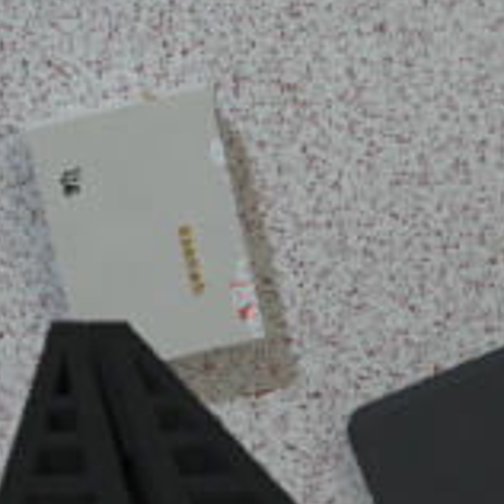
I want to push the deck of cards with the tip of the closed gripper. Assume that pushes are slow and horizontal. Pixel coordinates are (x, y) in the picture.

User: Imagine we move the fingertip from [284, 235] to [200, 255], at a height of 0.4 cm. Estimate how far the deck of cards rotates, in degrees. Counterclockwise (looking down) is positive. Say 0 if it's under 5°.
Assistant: -15
